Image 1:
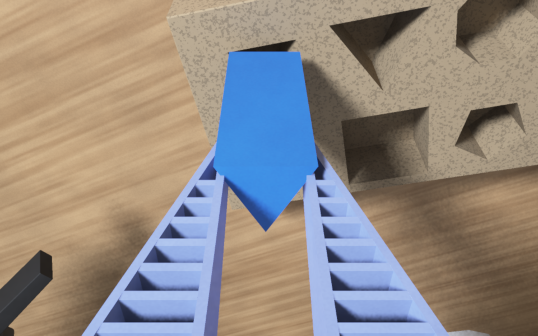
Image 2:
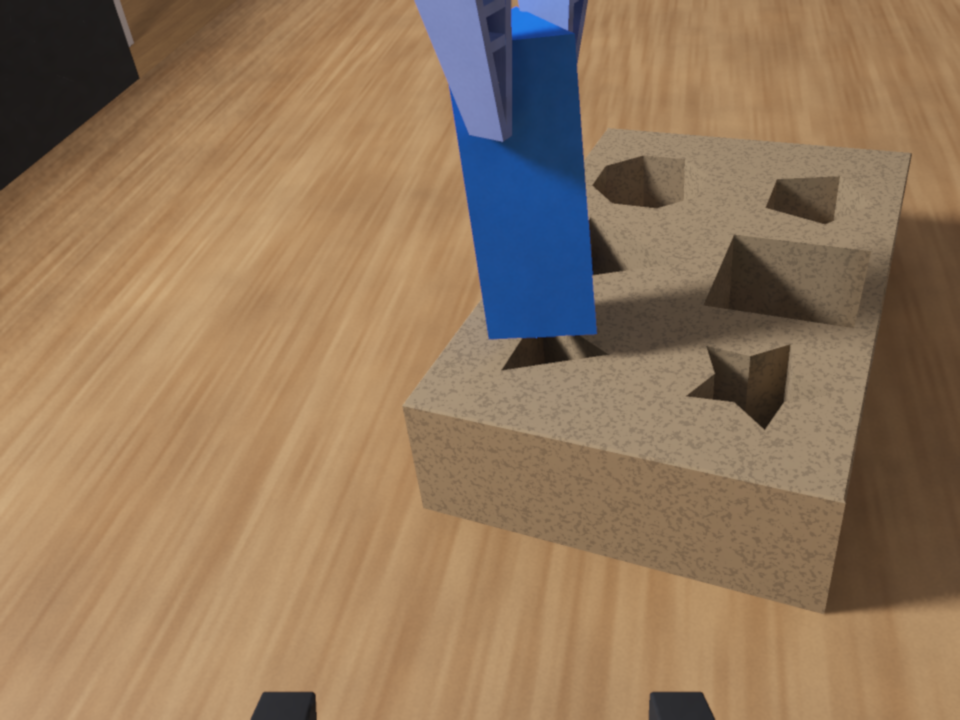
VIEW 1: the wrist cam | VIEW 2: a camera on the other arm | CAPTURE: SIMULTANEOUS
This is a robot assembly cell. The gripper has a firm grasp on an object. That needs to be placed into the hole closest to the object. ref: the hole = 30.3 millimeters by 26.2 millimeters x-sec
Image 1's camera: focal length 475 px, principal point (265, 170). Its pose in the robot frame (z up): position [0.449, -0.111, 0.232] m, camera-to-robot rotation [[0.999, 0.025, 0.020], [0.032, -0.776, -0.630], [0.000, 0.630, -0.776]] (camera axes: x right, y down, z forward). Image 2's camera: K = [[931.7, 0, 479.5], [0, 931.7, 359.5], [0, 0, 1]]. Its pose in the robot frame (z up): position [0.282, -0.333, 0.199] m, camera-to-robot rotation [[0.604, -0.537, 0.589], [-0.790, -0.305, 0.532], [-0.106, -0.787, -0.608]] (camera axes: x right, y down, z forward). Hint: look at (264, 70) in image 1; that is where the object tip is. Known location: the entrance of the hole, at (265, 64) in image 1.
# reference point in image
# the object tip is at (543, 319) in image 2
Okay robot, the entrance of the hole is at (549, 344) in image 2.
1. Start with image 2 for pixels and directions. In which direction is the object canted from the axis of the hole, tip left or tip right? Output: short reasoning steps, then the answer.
Tip at (543, 319)
50 mm back along its center line: (524, 151)
If it were straight, that would be at (530, 153)
The difference has a component of 5.7 px left
At about 4.08 px/mm, that's 5.7 / 4.08 = 1.4 mm
Its back end leans asin(1.4 / 50) = 2° that way, so its tip points right
So: right
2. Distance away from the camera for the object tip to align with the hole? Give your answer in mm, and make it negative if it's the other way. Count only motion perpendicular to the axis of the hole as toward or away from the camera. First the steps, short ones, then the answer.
Image 2: tip at (543, 319), hole at (549, 344)
Image 1: tip at (264, 70), hole at (265, 64)
Let g be the gap along the axis, d the offset away from image 2's camera, and s the offset to the right in image 2
s ≈ -1.2 mm
In image 2 it looks 7.0 mm out along the axis: 0.8 g + 0.6 d = 7.0
In image 1 it looks 2.6 mm out along the axis: 0.45 g - 0.51 d + 0.73 s = 2.6
Solving: g = 8.3 mm, d = 0.5 mm
So: -0.5
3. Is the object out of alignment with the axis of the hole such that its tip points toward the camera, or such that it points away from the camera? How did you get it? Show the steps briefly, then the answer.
If it were straight, the object would be seen about 55° from end-on
It's seen about 56° from end-on
Its back end leans 56 - 55 = 1° away from the camera, so its tip points toward the camera
So: toward
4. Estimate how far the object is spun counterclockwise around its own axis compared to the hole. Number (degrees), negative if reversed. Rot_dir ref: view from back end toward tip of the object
-11
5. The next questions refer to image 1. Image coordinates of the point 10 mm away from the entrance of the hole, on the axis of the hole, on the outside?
(265, 75)
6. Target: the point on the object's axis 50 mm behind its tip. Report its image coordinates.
(265, 134)
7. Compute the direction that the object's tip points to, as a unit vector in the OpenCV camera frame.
[-0.01, -0.60, 0.80]
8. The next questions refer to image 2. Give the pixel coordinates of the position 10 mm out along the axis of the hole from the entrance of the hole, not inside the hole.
(547, 315)
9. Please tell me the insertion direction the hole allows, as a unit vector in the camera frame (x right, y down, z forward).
[0.11, 0.79, 0.61]
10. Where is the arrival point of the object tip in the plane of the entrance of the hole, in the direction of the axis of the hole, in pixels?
(545, 343)
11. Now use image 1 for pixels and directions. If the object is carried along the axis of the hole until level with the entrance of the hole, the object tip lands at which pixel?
(264, 61)
